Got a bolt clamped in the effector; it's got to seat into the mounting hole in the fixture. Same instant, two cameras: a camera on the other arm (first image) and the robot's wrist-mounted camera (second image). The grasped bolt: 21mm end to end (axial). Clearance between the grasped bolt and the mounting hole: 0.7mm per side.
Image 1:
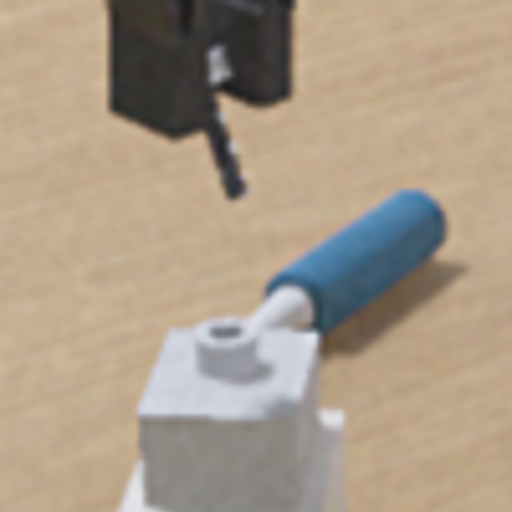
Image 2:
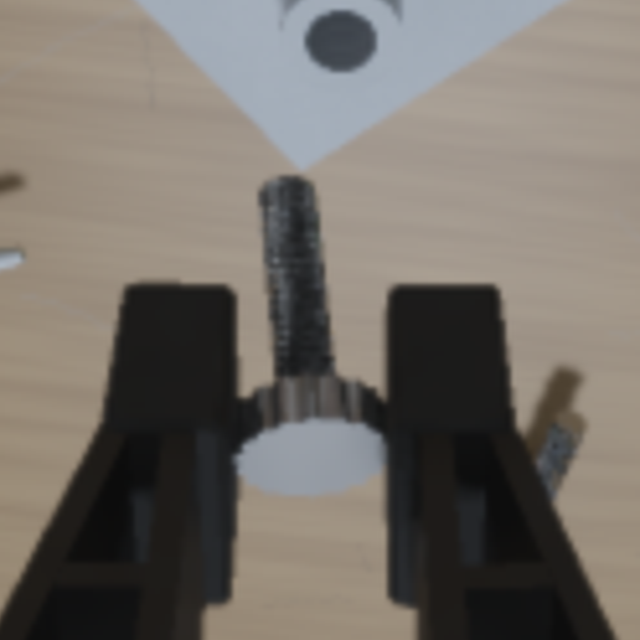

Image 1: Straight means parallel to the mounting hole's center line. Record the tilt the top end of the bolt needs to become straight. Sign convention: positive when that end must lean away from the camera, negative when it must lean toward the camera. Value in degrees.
-9.1°
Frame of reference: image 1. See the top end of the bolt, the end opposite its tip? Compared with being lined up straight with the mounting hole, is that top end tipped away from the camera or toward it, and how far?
Away from the camera, 9.1 degrees.
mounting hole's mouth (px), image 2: (341, 41)
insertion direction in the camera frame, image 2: [0.00, -0.53, 0.85]
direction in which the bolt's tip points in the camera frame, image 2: [-0.09, -0.76, 0.65]
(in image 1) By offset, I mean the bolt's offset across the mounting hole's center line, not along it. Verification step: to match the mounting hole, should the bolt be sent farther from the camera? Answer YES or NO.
NO
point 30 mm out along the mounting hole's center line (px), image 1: (214, 134)
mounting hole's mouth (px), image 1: (225, 331)
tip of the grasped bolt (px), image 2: (287, 191)
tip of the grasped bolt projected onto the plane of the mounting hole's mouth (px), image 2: (293, 37)
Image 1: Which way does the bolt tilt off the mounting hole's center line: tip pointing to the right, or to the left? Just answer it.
right
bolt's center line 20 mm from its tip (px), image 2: (312, 451)
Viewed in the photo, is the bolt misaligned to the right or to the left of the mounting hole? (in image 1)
Right
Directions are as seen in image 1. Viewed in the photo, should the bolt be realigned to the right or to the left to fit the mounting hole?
Left
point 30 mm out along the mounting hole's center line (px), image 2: (340, 292)
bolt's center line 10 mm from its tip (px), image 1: (216, 131)
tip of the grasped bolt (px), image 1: (238, 197)
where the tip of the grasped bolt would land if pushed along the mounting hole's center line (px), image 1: (245, 324)
